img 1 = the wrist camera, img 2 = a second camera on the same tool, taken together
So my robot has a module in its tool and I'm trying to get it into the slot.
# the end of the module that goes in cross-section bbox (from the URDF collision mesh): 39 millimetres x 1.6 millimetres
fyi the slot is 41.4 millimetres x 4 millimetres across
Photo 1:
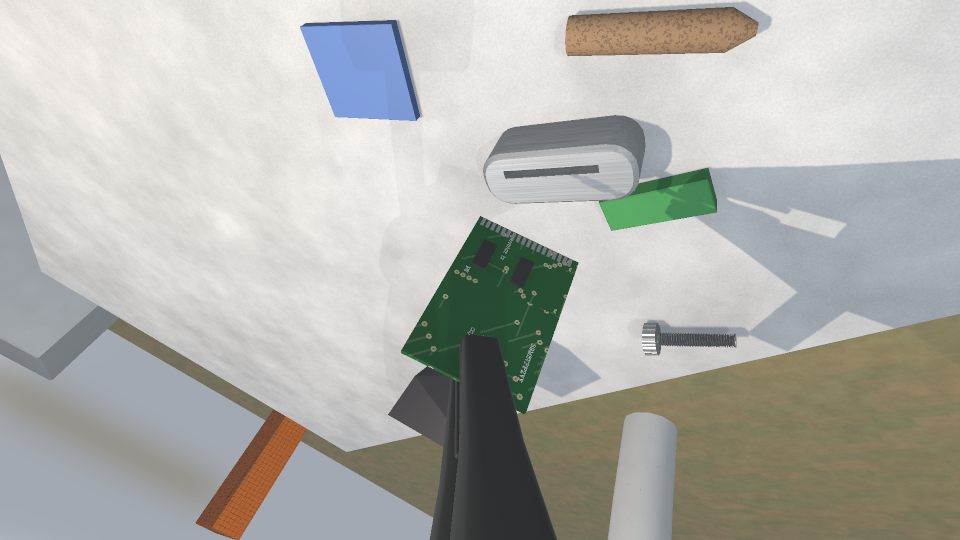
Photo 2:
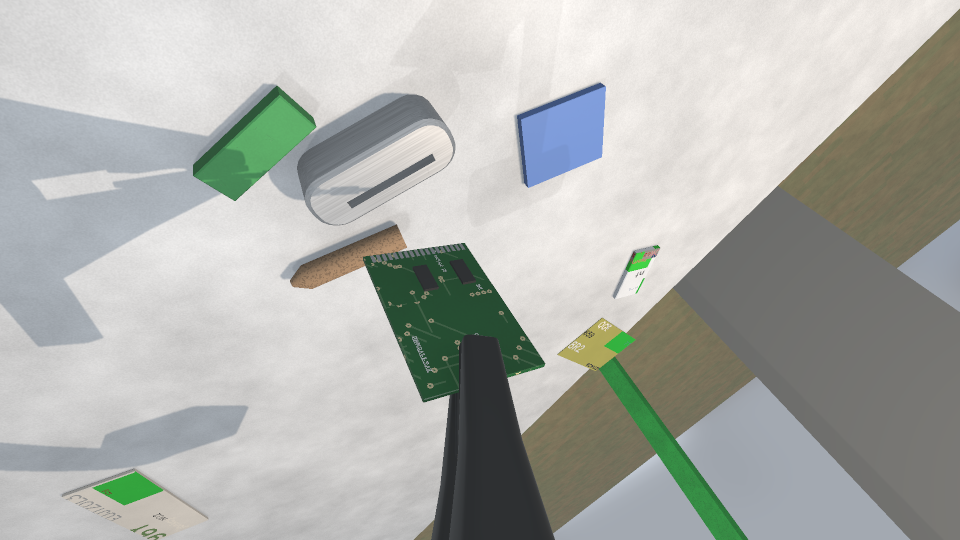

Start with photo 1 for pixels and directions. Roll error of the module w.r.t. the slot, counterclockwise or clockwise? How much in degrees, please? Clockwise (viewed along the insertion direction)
clockwise, 33 degrees
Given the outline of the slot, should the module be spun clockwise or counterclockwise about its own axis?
counterclockwise
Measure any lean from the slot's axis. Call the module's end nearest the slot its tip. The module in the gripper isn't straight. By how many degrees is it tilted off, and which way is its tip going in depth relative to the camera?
2°, tip toward the camera
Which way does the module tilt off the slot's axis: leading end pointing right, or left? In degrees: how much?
right, 2 degrees
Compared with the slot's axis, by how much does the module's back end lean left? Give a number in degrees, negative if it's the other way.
2
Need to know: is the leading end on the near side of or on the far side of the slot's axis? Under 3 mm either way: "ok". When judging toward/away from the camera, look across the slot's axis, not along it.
ok
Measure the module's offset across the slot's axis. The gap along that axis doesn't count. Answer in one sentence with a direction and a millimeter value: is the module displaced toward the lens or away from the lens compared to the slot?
It is displaced 2 mm toward the lens.
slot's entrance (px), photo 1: (549,172)
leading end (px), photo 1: (528,240)
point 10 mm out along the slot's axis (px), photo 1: (543,186)
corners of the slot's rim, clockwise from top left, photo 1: (503,171), (598,164), (599,172), (505,178)
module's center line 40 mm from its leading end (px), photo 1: (488,327)
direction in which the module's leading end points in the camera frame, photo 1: [0.38, -0.71, 0.60]
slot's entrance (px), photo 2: (391,181)
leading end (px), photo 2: (416,250)
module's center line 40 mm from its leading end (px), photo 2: (460,330)
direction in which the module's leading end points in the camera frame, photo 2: [-0.43, -0.65, 0.63]
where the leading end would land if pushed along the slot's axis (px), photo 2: (385,185)
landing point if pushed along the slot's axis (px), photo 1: (556,171)
